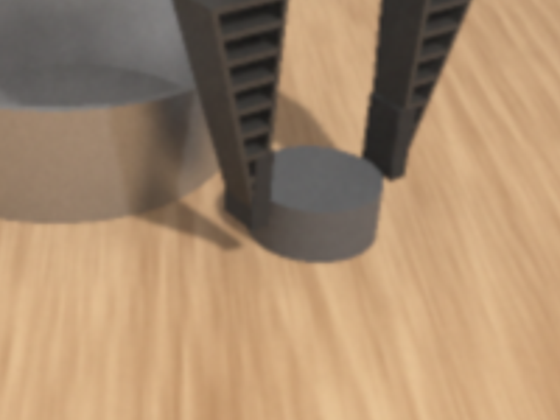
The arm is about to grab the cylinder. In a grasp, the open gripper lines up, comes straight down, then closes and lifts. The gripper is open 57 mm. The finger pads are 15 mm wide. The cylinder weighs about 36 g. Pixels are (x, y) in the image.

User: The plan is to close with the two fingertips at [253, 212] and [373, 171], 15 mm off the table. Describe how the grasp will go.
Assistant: It's held firmly, and lifts cleanly.
